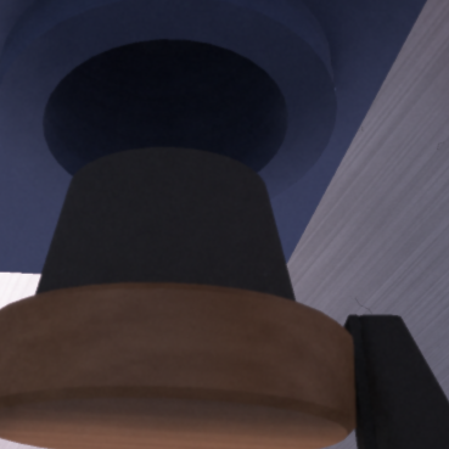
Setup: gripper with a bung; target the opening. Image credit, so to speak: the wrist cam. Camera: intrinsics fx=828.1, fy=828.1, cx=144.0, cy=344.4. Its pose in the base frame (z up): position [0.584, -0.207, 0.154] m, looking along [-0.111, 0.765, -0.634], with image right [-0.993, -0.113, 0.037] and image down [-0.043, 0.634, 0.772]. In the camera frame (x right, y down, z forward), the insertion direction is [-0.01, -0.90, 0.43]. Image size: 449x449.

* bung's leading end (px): [167, 195]
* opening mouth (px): [165, 131]
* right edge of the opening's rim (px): [287, 127]
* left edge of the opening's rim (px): [44, 135]
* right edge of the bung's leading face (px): [266, 197]
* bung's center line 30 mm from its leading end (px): [161, 415]
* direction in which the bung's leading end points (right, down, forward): [0.03, -0.96, 0.26]
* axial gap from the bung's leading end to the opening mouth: 11 mm
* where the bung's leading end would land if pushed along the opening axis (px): [166, 131]
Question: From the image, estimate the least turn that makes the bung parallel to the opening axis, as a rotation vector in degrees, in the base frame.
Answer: [10, -1, 0]
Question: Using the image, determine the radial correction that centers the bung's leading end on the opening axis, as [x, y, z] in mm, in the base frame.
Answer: [0.1, 0.1, 0.0]
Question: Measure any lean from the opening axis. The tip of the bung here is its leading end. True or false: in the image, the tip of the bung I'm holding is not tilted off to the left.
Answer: True
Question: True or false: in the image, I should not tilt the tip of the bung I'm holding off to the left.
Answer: False
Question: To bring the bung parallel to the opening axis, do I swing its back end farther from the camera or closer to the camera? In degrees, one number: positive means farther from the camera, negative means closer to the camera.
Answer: -10
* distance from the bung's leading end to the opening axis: 0 mm
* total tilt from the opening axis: 10°
